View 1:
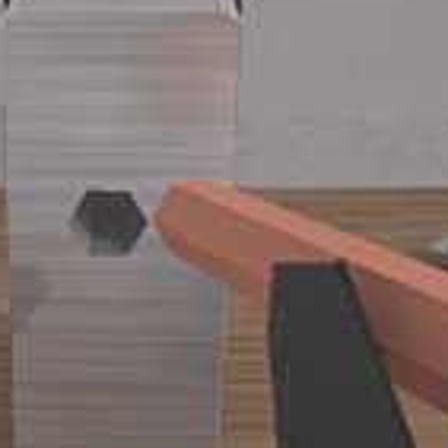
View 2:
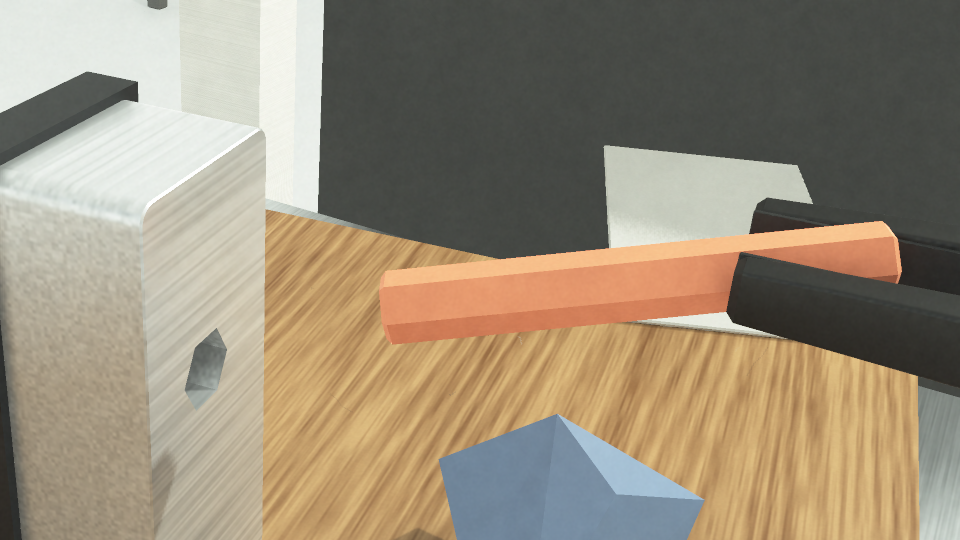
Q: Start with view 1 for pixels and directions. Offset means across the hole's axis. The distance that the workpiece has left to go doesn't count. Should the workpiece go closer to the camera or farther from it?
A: Farther
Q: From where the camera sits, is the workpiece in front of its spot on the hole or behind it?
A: in front
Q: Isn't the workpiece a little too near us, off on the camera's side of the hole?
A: Yes
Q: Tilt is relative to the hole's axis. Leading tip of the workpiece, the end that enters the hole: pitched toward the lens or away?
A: Away
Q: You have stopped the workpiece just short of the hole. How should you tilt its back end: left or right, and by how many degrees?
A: Left, 19°
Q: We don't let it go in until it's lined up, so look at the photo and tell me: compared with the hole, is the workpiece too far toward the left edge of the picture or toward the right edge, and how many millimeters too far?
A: Toward the right edge, 13.3 mm
